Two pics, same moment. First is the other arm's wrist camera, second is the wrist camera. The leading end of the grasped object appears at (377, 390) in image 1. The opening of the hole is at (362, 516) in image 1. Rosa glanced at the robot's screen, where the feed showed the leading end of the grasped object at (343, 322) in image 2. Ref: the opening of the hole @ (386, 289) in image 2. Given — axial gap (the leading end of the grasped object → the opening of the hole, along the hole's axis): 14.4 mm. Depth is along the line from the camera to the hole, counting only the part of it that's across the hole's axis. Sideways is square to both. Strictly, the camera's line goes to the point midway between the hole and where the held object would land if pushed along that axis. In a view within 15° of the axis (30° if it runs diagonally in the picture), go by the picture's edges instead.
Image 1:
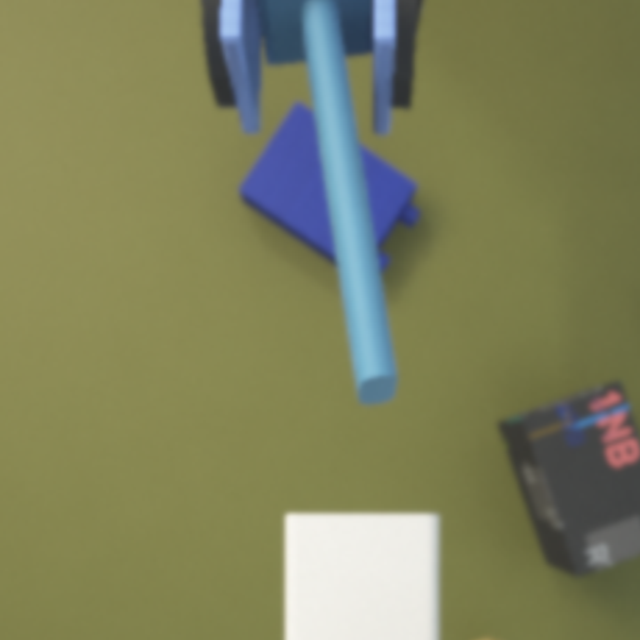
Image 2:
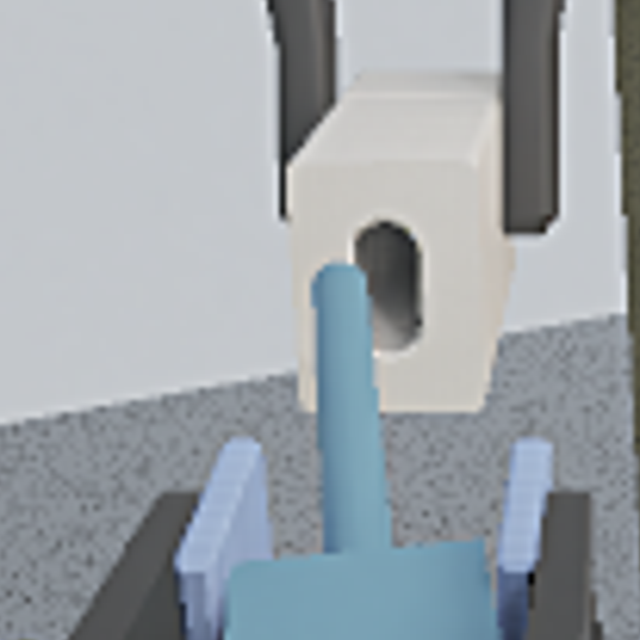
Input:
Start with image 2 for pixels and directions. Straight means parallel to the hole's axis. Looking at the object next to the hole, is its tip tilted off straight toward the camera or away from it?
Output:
Its tip is tilted off toward the camera.
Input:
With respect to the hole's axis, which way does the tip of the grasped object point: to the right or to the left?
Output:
Left
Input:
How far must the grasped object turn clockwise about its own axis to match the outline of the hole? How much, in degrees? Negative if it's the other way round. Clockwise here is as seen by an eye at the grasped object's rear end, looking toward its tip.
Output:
2
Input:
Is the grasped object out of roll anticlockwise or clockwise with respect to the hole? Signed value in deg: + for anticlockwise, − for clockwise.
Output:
2
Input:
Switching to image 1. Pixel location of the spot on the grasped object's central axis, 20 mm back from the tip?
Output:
(352, 229)
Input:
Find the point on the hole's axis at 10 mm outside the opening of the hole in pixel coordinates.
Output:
(362, 430)
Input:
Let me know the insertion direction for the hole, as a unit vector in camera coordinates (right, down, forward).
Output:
[0.00, 1.00, -0.03]
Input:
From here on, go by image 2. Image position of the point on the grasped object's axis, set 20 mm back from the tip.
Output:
(351, 438)
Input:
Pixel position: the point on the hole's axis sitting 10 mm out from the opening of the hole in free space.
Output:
(372, 321)
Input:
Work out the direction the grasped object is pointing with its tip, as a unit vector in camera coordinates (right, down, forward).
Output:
[-0.15, -0.49, 0.86]
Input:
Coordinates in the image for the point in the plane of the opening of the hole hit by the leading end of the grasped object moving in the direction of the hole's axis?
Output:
(365, 276)
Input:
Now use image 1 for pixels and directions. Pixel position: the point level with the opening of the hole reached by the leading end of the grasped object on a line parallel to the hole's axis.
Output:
(377, 516)
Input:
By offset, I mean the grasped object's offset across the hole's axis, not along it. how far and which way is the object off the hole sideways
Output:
2 mm right
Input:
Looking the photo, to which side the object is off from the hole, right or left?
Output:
Right
